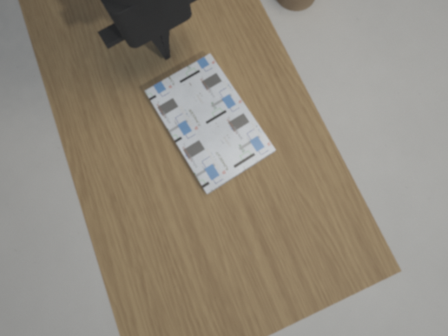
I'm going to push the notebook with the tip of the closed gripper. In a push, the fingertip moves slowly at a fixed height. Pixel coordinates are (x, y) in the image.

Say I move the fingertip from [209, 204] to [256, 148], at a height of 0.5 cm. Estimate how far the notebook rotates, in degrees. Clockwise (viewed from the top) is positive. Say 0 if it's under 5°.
-12
